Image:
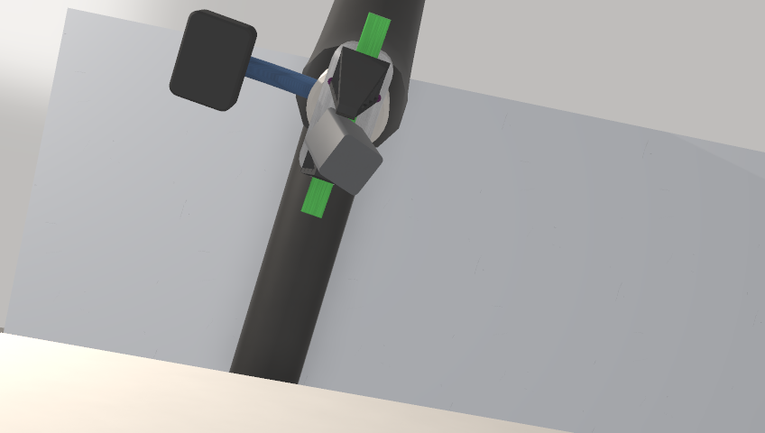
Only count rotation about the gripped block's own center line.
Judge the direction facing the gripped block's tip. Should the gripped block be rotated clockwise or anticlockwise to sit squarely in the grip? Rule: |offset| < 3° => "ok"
anticlockwise

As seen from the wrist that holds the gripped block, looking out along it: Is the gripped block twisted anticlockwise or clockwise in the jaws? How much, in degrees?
anticlockwise, 18°

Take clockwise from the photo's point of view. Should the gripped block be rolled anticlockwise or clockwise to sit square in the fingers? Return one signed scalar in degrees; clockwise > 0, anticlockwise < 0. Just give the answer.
-18

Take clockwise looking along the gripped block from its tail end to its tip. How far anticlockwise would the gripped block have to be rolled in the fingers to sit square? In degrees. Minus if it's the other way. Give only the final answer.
-18
